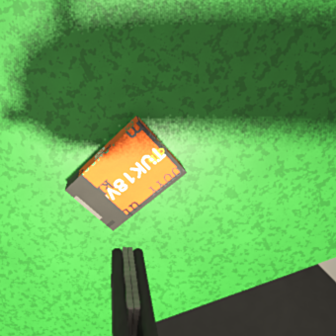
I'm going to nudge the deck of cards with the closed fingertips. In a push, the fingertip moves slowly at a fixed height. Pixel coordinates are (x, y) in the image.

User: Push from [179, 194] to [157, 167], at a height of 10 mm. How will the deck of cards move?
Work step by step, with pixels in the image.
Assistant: In the image, it goes mostly up.
The center of mass is at [124, 177].
The push's line passes right of the center of mass.
Pushing up, right of the center of mass, turns it counterclockwise.
Answer: It slides, and turns counterclockwise by about 25° (seen from above).
